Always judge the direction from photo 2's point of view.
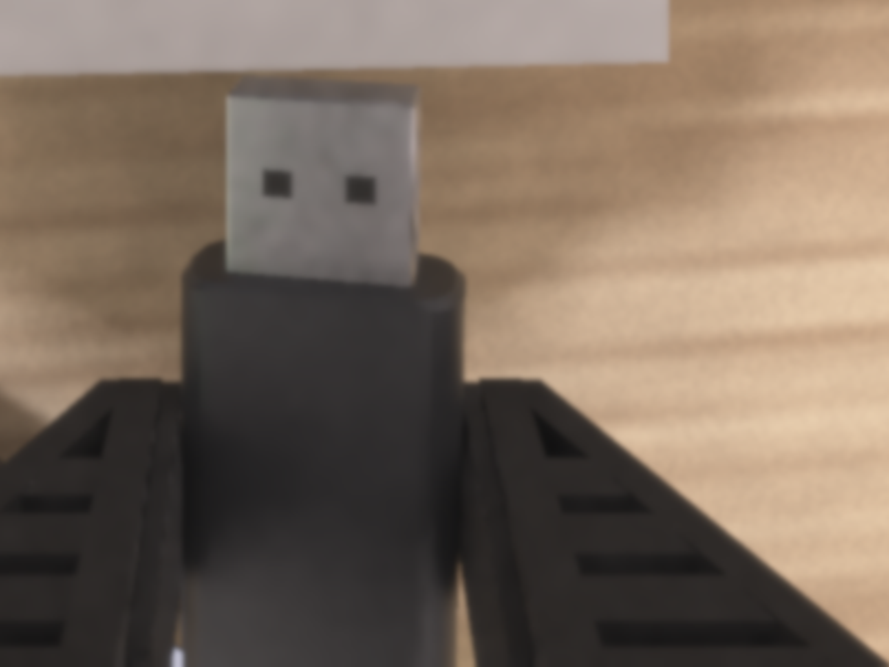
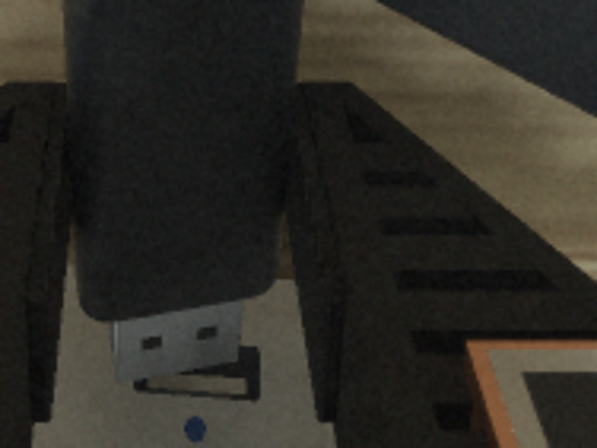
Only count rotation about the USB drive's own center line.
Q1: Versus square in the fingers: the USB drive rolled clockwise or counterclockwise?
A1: counterclockwise

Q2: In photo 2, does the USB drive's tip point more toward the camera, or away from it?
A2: away
